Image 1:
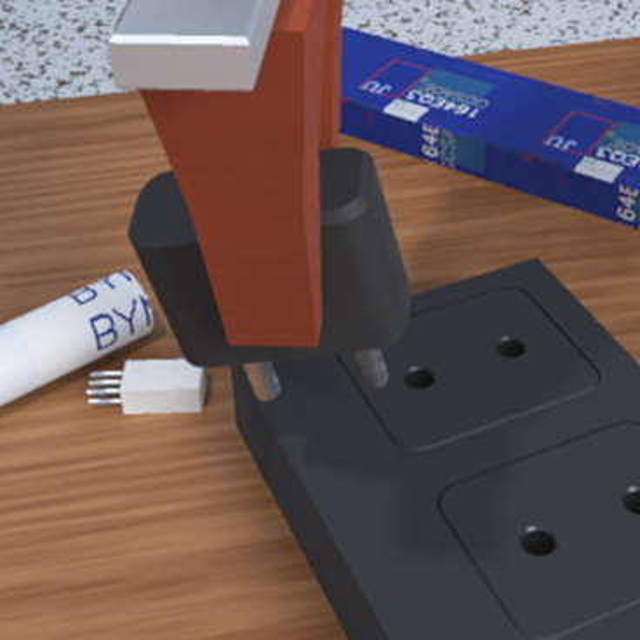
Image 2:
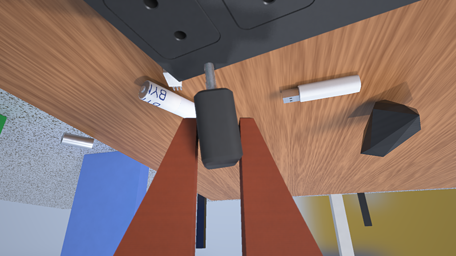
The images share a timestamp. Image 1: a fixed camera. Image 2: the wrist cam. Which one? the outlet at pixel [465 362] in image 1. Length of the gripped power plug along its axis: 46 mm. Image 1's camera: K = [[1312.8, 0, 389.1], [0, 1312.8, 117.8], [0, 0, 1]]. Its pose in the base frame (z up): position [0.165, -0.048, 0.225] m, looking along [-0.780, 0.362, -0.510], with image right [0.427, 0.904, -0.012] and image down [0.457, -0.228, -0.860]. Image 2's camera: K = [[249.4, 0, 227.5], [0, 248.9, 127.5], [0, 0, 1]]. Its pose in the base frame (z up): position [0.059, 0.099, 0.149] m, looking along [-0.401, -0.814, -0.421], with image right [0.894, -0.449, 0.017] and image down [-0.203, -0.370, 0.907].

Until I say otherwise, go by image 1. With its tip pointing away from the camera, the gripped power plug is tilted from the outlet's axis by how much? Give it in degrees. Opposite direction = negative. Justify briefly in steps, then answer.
Tip at (322, 386)
10 mm back along its center line: (307, 348)
If it were straight, that would be at (319, 341)
The difference has a component of 5.0 px nearer to the camera
At about 3.96 px/mm, that's 5.0 / 3.96 = 1.3 mm
Its tail end leans asin(1.3 / 10) = 7° that way, so its tip points further from the camera
Answer: 7
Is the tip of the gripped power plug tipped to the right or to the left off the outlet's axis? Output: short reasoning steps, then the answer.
Tip at (322, 386)
10 mm back along its center line: (307, 348)
If it were straight, that would be at (319, 341)
The difference has a component of 11.9 px to the left
At about 6.0 px/mm, that's 11.9 / 6.0 = 2.0 mm
Its tail end leans asin(2.0 / 10) = 12° that way, so its tip points to the right
Answer: right
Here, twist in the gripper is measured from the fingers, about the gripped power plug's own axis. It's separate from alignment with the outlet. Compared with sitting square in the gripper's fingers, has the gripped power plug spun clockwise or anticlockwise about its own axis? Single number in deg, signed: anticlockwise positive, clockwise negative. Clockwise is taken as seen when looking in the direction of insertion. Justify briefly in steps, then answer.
Across its tip, its midline runs from (257, 393) to (388, 379)
Square in the fingers, that would run from (257, 394) to (388, 379)
So it's rolled about 1° clockwise
Answer: -1
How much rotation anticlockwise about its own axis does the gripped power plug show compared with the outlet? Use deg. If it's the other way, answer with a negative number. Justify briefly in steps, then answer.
Across its tip, its midline runs from (257, 393) to (388, 379)
Matched to the outlet, that would run from (261, 419) to (381, 355)
So it's rolled about 29° clockwise
Answer: -29
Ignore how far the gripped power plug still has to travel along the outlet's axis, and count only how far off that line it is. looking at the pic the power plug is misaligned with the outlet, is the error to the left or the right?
to the left
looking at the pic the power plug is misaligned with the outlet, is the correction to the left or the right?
to the right
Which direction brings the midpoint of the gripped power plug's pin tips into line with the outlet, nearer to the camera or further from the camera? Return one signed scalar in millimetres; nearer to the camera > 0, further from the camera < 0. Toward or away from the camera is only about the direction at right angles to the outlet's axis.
-15.5
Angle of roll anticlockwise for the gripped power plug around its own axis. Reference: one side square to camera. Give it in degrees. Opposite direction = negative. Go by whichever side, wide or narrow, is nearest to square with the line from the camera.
-20
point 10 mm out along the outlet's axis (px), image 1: (466, 319)
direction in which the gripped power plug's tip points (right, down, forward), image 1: [0.21, 0.77, 0.60]
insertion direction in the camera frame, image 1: [0.01, 0.86, 0.51]
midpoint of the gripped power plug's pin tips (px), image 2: (208, 73)
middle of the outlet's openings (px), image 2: (166, 20)
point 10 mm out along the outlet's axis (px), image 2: (164, 38)
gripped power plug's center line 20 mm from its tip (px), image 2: (214, 111)
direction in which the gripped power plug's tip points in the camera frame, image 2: [-0.15, -0.96, 0.23]
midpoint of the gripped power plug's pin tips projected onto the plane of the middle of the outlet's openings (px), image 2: (209, 59)
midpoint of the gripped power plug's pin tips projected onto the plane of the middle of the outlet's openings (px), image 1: (324, 423)
